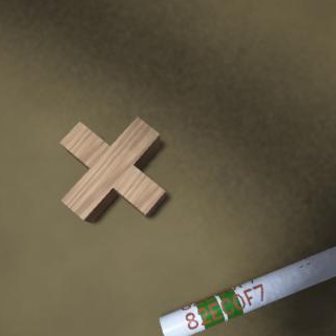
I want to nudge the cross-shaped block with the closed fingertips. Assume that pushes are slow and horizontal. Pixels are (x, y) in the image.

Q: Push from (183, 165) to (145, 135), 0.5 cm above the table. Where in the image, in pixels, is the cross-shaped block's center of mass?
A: (114, 171)

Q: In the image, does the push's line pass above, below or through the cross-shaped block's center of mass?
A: Above it

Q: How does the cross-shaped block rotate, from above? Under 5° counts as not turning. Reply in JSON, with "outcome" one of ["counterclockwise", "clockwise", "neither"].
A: {"outcome": "counterclockwise"}
